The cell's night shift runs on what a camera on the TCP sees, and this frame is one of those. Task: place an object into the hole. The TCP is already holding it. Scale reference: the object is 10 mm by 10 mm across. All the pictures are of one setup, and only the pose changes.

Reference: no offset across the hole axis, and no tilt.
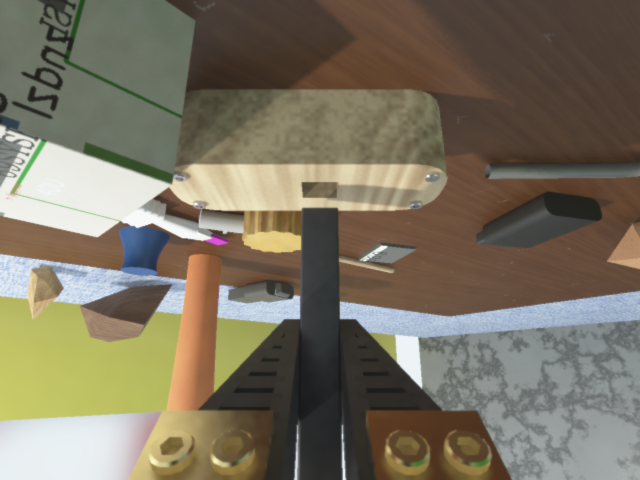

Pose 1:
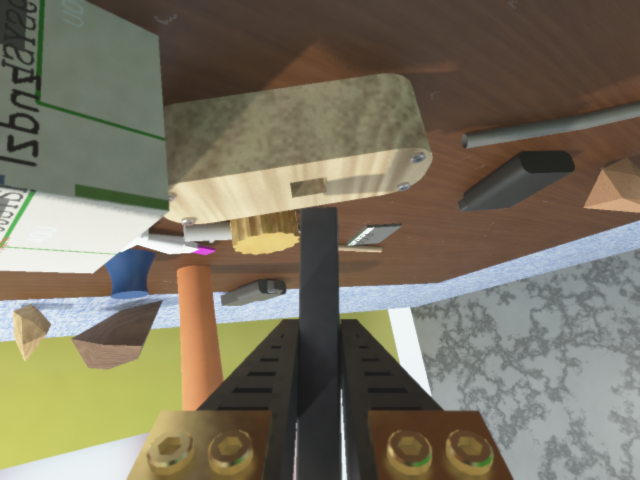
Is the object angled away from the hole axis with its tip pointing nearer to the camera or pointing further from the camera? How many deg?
3° further

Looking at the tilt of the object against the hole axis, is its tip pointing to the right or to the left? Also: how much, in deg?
10° right

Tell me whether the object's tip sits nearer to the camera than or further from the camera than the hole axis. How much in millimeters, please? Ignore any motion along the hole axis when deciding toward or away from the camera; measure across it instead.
0.8 mm further
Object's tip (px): (320, 214)
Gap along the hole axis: 8.4 mm

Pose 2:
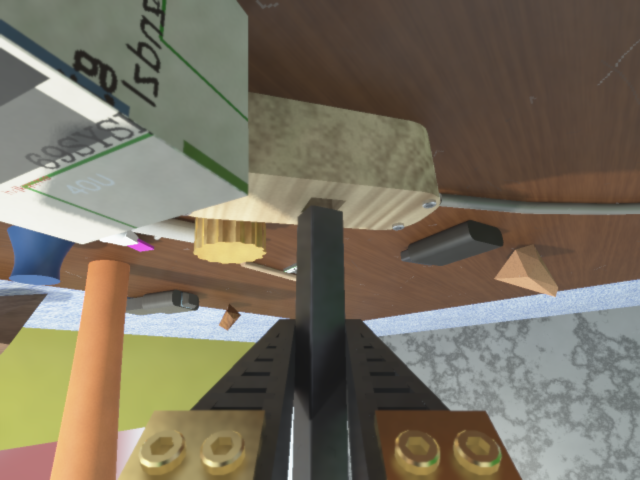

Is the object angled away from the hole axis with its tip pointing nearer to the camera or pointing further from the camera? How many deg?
0°

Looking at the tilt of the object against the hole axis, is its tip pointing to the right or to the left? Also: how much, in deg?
4° right

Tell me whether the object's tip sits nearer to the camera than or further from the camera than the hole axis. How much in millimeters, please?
1.1 mm nearer
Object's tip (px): (319, 214)
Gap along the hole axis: 2.9 mm

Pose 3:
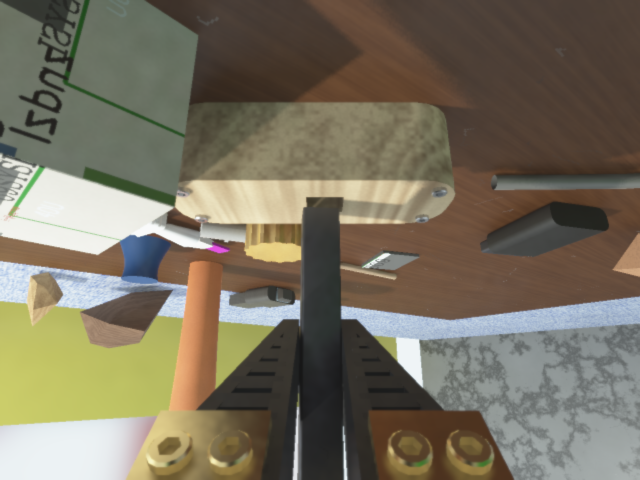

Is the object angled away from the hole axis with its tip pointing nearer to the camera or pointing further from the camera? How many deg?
0°

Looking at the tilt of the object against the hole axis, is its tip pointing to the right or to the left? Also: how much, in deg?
0°

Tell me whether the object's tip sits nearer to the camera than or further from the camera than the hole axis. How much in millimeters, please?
0.6 mm further
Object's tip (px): (319, 214)
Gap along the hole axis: 2.8 mm

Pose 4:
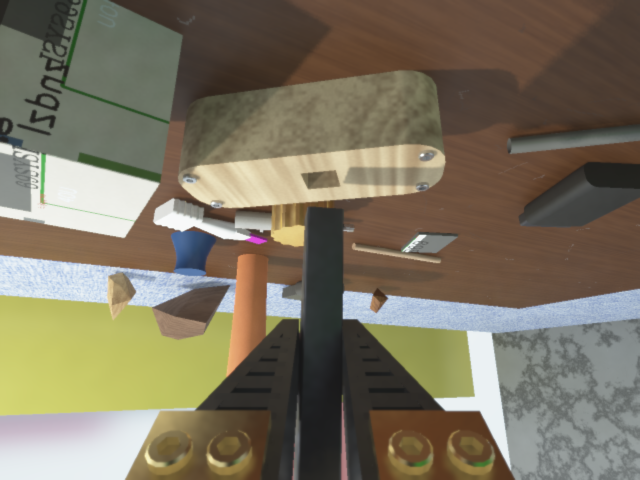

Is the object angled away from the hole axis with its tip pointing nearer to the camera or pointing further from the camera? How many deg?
0°

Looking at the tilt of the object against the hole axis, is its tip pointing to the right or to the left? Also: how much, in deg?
2° right

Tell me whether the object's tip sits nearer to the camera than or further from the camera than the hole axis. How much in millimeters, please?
2.4 mm nearer
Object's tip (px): (323, 214)
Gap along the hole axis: 12.1 mm
